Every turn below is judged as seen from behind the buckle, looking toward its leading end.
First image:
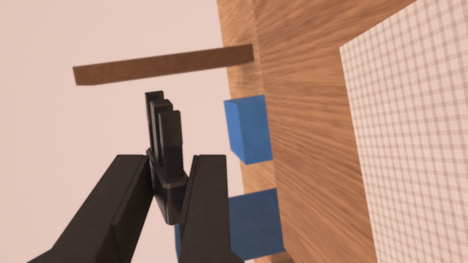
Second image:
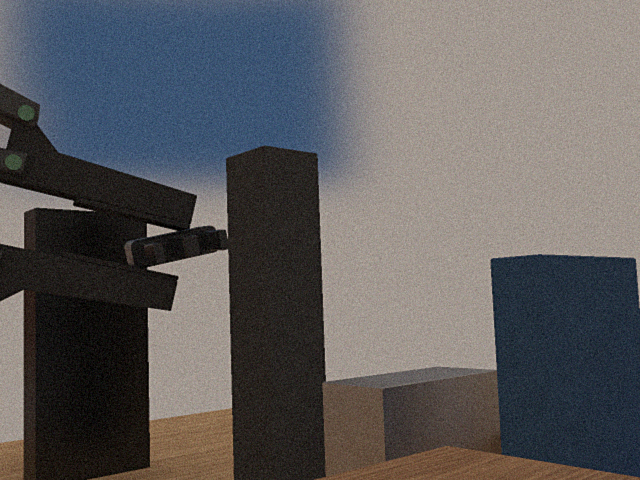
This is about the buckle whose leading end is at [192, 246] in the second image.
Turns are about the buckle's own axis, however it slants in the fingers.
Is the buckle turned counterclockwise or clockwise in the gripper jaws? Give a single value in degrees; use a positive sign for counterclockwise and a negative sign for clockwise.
-25
